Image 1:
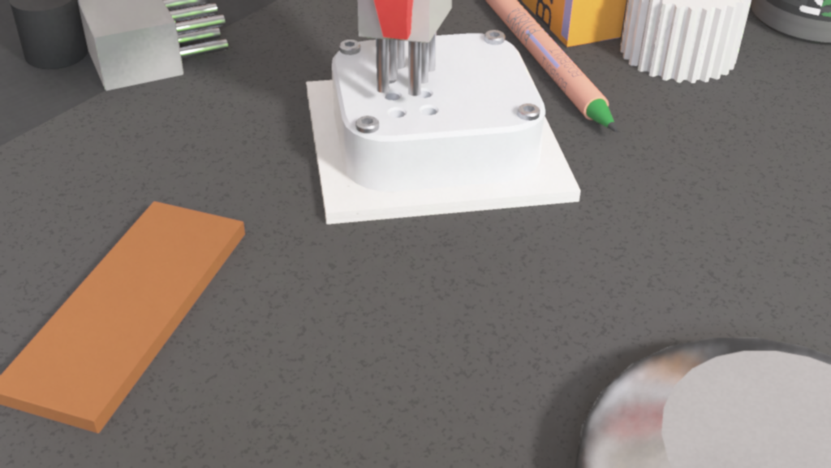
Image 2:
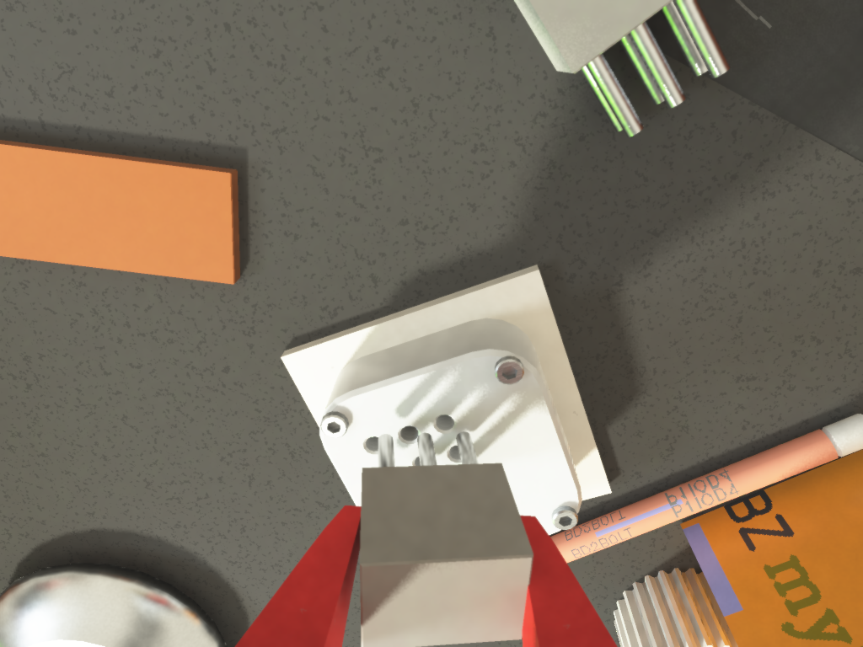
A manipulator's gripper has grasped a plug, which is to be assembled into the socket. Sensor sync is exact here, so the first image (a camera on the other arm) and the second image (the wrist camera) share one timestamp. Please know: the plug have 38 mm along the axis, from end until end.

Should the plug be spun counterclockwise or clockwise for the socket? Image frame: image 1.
Counterclockwise
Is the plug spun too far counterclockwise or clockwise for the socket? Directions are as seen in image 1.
Clockwise
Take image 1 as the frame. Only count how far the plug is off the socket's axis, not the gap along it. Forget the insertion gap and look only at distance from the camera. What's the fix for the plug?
Move it toward the camera.
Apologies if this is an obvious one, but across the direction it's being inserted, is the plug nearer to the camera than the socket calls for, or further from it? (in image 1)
further
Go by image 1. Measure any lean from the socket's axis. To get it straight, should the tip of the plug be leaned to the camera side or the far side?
Lean it 8° to the far side.
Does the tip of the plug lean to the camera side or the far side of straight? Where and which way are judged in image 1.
It leans to the camera side, by 8°.
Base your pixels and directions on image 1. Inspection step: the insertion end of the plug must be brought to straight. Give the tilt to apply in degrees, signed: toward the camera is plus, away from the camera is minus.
-8°
